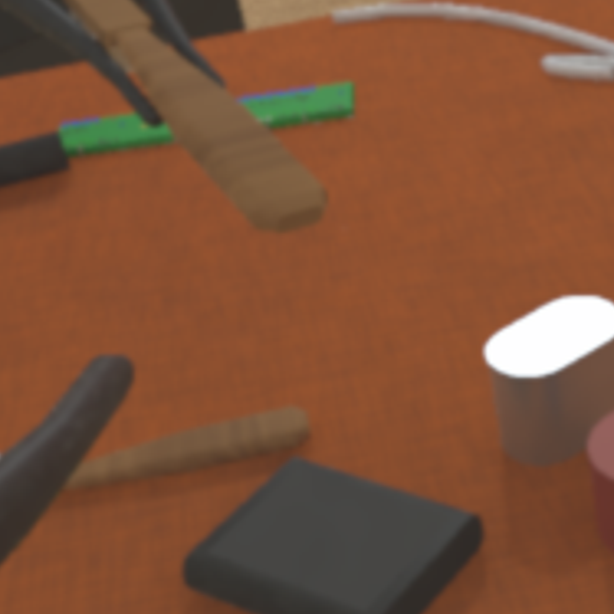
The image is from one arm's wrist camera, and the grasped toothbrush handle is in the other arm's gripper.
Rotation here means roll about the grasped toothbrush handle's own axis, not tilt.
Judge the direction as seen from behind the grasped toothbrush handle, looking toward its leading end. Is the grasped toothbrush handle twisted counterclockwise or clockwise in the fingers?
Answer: Counterclockwise
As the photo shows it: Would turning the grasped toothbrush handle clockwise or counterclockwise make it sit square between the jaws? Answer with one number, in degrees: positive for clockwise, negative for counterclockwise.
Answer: -13
